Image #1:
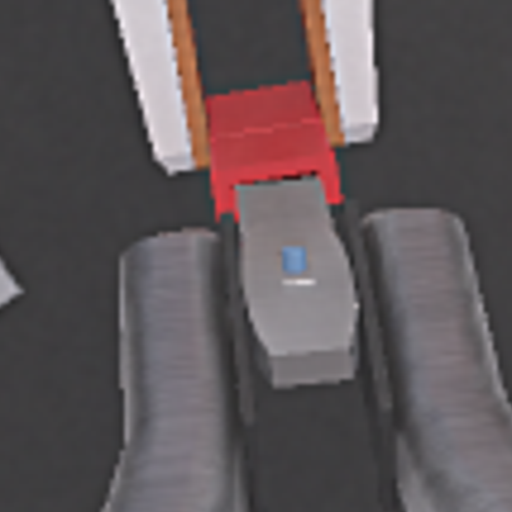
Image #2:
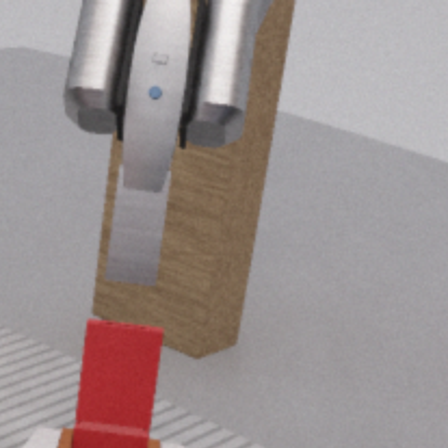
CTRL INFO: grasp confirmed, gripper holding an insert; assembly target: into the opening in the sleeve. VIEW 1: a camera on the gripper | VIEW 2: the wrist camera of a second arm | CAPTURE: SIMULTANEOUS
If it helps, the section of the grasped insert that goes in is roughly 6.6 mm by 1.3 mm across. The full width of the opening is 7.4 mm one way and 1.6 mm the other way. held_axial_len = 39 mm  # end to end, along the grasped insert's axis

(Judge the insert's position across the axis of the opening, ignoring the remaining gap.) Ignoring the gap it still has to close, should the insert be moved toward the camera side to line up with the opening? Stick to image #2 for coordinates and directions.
No
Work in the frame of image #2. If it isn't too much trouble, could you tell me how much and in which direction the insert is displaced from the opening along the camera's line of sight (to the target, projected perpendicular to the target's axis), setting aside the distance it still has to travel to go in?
1.2 mm toward the camera
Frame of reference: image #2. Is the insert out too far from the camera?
No
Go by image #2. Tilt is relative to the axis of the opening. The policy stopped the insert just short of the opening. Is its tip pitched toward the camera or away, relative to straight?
Its tip is pitched toward the camera.
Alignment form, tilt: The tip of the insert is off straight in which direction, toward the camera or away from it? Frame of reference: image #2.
The tip is off straight by 2.9° toward the camera.
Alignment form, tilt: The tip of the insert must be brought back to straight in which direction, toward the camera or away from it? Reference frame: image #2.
The tip must be brought back 2.9° away from the camera.
